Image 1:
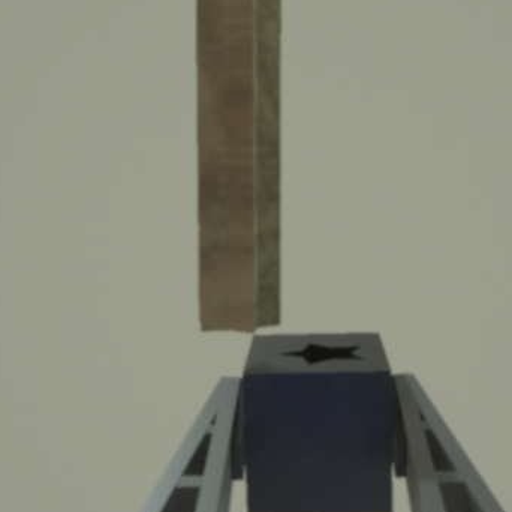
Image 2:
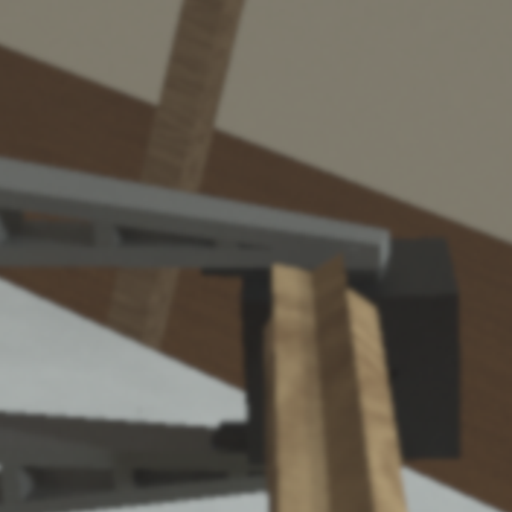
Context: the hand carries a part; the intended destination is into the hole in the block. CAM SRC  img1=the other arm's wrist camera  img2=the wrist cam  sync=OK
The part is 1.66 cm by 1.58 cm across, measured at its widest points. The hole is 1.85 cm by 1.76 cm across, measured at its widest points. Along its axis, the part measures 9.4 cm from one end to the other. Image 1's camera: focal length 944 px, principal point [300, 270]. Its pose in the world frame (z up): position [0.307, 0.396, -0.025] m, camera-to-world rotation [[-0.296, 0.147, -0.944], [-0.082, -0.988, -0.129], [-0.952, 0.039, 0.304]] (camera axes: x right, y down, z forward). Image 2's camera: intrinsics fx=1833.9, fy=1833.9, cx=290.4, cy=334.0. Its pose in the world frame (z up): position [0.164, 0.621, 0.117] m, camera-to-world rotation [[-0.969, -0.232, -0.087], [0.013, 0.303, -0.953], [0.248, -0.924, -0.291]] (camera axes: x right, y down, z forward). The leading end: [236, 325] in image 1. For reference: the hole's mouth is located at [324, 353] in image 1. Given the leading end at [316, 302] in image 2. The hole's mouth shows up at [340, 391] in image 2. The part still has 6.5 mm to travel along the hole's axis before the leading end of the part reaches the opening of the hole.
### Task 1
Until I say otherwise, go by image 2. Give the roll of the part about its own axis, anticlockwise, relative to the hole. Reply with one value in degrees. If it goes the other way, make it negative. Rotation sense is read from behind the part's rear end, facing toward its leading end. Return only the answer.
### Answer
-27
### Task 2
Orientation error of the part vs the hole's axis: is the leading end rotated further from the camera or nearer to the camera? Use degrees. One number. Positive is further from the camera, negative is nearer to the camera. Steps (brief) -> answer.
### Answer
Leading end at [316, 302]
50 mm back along its center line: [329, 452]
If it were straight, that would be at [321, 442]
The difference has a component of 10.4 px further from the camera
At about 7.47 px/mm, that's 10.4 / 7.47 = 1.4 mm
Its rear end leans asin(1.4 / 50) = 2° that way, so its leading end points nearer to the camera
So: -2
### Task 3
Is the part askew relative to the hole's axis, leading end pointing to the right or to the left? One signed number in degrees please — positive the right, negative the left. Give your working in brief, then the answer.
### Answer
Leading end at [316, 302]
50 mm back along its center line: [329, 452]
If it were straight, that would be at [321, 442]
The difference has a component of 7.6 px to the right
At about 8.2 px/mm, that's 7.6 / 8.2 = 0.9 mm
Its rear end leans asin(0.9 / 50) = 1° that way, so its leading end points to the left
So: -1
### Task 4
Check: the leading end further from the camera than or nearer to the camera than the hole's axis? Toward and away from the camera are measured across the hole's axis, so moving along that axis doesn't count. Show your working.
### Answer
Image 2: leading end at [316, 302], hole at [340, 391]
Image 1: leading end at [236, 325], hole at [324, 353]
Let g be the gap along the axis, d the offset away from image 2's camera, and s the offset to the right in image 2
s ≈ -2.9 mm
In image 2 it looks -13.3 mm out along the axis: 0.39 g + 0.92 d + 0.01 s = -13.3
In image 1 it looks 5.6 mm out along the axis: 0.97 g + 0.23 s = 5.6
Solving: g = 6.5 mm, d = -17.2 mm
So: nearer
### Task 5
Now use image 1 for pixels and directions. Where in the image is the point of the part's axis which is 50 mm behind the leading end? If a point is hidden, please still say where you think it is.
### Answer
[234, 63]
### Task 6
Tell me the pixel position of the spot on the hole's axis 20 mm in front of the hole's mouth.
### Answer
[322, 253]
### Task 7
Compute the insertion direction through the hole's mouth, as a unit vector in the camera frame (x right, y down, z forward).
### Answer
[0.02, 0.99, 0.15]
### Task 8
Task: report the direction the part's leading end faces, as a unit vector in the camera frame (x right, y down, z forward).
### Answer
[0.00, 0.99, 0.13]
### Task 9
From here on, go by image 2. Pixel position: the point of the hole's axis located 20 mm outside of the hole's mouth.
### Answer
[343, 445]
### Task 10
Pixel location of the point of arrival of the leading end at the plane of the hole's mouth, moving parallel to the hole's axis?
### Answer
[316, 287]
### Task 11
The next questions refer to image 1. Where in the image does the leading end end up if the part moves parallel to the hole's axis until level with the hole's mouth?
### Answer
[237, 358]
